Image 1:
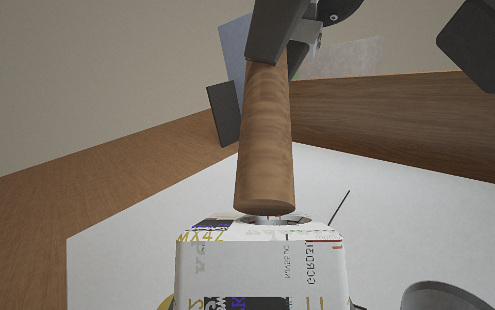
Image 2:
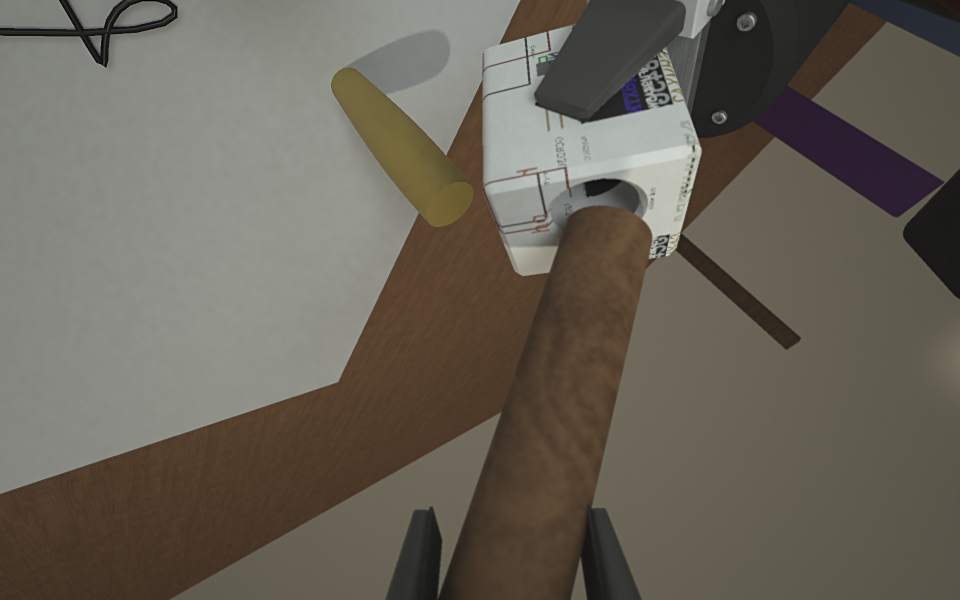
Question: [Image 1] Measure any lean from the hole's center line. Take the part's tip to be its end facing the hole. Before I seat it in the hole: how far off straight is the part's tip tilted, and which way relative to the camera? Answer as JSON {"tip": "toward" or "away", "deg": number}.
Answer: {"tip": "toward", "deg": 21}
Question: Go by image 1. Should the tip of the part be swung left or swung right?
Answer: It should be swung right.
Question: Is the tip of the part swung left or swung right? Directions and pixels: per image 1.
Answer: It's swung left.
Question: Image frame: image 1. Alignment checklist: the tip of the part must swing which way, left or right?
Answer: right
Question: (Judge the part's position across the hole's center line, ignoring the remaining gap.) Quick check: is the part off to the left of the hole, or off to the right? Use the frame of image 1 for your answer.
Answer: It's off to the left.
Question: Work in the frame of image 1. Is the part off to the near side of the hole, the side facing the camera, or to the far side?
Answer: near
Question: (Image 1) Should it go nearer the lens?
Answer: No
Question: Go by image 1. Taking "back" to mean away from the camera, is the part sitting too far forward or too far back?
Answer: too far forward
